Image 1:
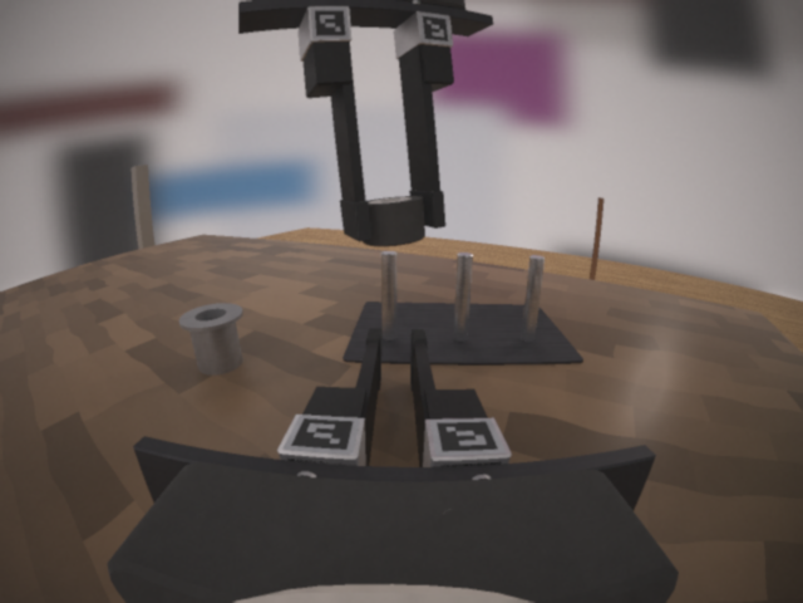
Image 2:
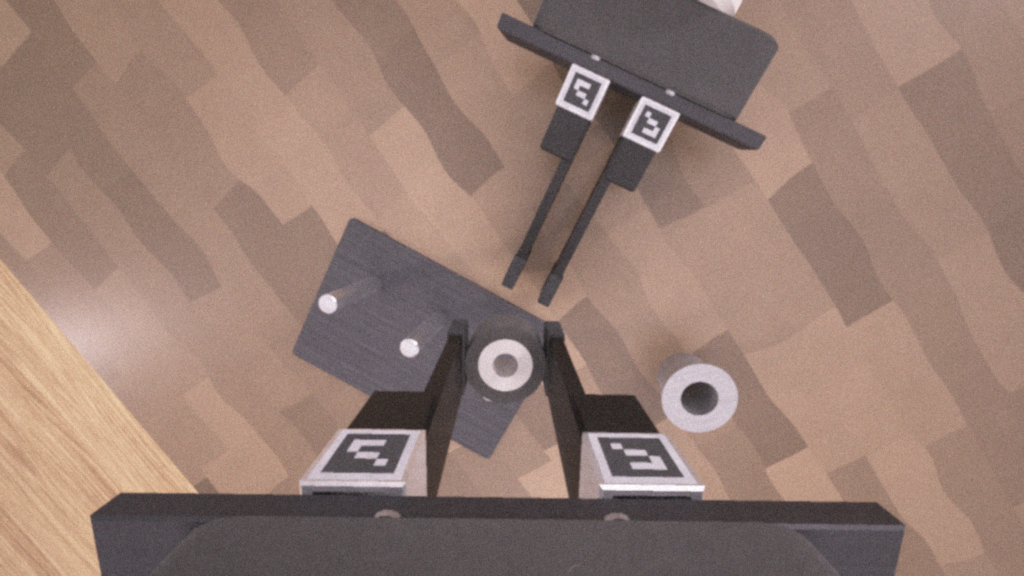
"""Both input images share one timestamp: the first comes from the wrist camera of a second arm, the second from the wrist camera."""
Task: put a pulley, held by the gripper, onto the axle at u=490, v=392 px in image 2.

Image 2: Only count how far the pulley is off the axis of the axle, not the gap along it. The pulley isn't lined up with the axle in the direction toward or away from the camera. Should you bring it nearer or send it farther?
Farther
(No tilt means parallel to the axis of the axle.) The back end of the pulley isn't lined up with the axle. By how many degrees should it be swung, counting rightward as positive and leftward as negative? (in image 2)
-6°
